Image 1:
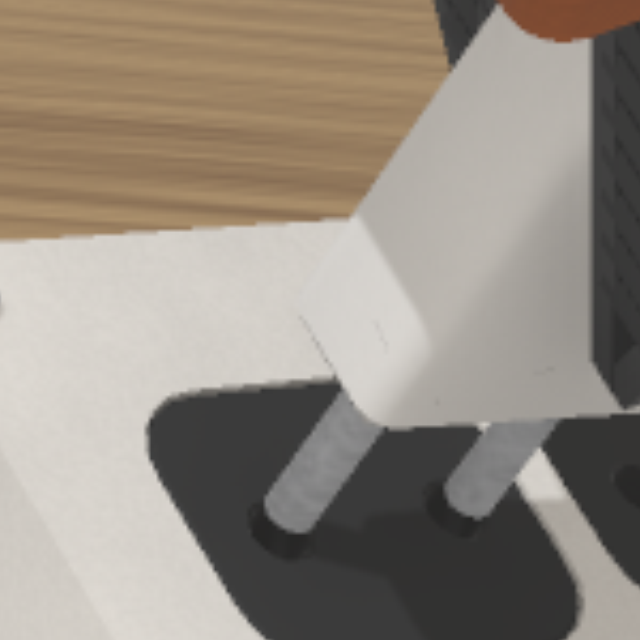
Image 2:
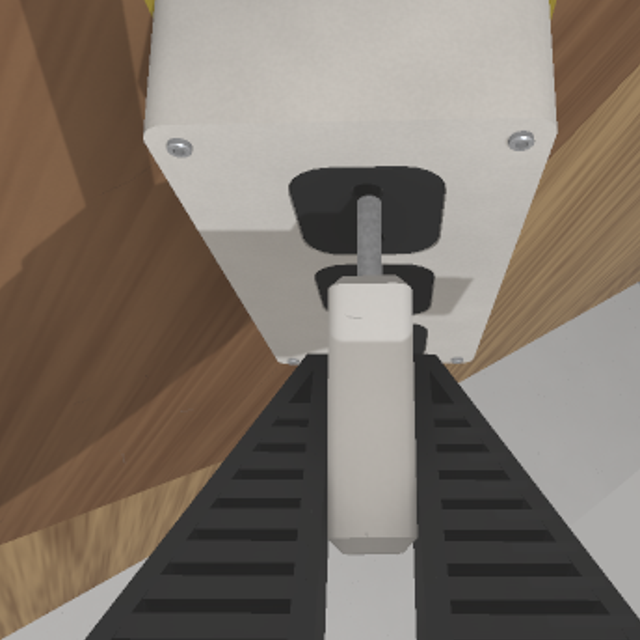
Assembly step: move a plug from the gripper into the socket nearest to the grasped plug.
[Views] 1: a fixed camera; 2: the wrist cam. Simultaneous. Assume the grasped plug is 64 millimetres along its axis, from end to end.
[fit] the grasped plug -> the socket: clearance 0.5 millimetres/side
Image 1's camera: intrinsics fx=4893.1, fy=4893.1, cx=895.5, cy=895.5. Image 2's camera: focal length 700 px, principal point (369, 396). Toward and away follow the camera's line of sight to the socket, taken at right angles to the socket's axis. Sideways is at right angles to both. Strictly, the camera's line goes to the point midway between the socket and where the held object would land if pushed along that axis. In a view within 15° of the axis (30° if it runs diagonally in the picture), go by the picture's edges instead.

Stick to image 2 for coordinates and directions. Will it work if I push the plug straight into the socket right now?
Not yet. Roll the plug 2.2° anticlockwise, as seen from its rear end. Then push it straight in.
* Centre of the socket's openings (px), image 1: (370, 520)
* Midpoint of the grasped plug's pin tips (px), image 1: (377, 508)
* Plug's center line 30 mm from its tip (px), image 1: (559, 260)
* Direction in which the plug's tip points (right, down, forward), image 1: [-0.53, 0.59, 0.61]
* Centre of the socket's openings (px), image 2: (369, 216)
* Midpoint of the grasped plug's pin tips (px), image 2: (369, 223)
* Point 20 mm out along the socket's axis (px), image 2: (368, 312)
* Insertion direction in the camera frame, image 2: [0.00, -0.97, 0.23]
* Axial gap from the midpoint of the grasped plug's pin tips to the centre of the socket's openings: 2 mm
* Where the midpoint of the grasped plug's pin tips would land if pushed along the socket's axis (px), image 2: (369, 216)
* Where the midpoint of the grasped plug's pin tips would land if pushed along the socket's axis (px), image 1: (368, 520)
